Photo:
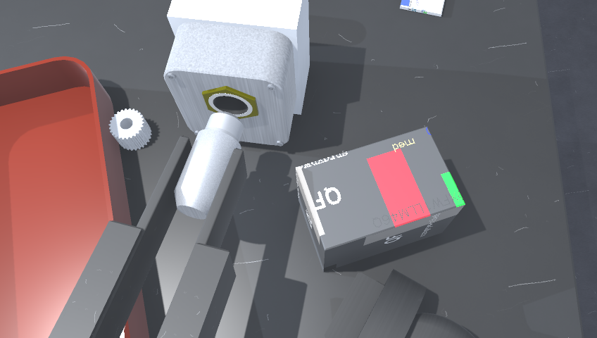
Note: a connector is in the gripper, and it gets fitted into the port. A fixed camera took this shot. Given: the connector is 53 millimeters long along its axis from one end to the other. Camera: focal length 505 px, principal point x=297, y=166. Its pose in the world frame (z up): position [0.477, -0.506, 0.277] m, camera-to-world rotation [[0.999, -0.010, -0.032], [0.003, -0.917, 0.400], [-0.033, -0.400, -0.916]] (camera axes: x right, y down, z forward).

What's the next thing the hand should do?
Tilt the connector's tail end 7 degrees to the right, pivoting on its tip. Move the connector 0.06 cm to the left and 0.26 cm toward the viewer. Then guide it straight in.
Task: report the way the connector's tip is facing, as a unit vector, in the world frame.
[0.25, 0.96, -0.06]
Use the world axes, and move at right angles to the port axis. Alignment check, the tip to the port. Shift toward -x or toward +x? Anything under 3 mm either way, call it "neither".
neither
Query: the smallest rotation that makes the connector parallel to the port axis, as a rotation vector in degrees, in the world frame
[4, -1, 6]
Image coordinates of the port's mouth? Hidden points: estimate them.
x=230, y=105
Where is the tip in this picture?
x=228, y=118
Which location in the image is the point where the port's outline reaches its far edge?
x=228, y=113
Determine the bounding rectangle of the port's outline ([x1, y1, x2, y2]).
[212, 95, 248, 114]
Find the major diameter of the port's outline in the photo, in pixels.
36 px
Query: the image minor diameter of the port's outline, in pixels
17 px
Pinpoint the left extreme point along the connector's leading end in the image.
x=216, y=114
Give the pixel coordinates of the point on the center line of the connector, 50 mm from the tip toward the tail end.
x=194, y=206
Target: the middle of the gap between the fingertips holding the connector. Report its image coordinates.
x=215, y=155
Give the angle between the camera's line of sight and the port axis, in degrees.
62 degrees
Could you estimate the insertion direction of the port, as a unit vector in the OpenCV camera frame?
[0.15, -0.91, 0.39]
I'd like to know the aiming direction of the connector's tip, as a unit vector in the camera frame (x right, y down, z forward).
[0.26, -0.86, 0.44]
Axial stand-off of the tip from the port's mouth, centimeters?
0.63 cm
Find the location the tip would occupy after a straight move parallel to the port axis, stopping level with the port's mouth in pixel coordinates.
x=231, y=108
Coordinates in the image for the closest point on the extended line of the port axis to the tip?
x=228, y=116
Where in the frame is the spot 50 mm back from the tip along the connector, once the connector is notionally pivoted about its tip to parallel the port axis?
x=206, y=211
